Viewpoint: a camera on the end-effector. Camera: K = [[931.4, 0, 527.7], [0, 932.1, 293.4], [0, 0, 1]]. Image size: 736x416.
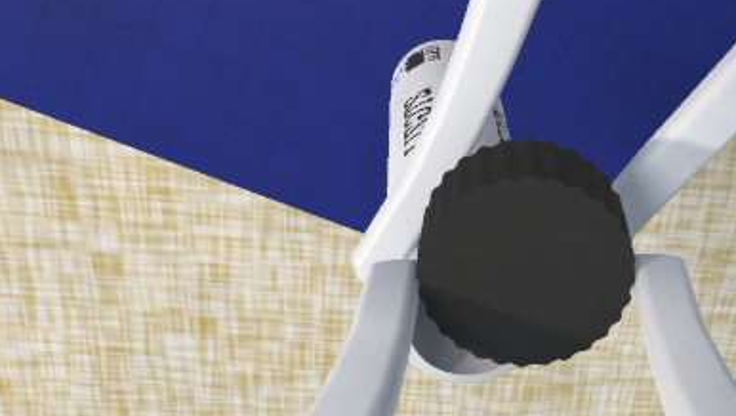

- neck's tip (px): [469, 326]
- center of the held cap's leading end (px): [524, 233]
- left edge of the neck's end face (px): [399, 337]
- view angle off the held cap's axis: 28 degrees
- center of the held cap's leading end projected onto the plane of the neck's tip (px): [523, 228]
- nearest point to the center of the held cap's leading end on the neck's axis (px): [469, 331]
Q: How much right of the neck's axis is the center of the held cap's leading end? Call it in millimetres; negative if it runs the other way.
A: +10
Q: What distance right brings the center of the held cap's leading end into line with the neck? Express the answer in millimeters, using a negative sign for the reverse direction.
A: -10
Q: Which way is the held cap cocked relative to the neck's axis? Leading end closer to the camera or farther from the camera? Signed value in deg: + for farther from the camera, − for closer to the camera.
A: +1
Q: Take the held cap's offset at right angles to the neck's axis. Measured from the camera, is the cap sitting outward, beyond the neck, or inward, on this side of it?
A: Inward
